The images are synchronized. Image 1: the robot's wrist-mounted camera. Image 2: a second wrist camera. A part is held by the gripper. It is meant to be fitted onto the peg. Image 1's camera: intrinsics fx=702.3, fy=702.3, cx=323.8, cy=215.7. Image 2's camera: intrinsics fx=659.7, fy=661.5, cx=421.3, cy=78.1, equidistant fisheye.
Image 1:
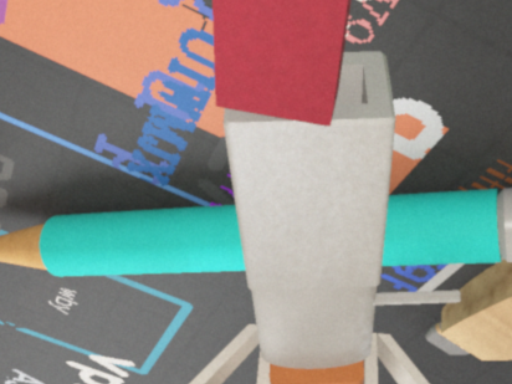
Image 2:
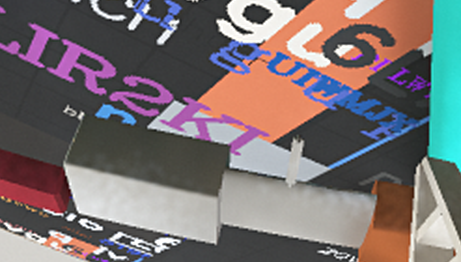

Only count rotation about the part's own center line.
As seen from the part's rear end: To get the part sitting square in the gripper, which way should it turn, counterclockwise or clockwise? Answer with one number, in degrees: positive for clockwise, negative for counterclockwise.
-4
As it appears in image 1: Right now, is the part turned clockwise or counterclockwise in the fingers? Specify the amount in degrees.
4° counterclockwise
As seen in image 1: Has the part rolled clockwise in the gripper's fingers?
no
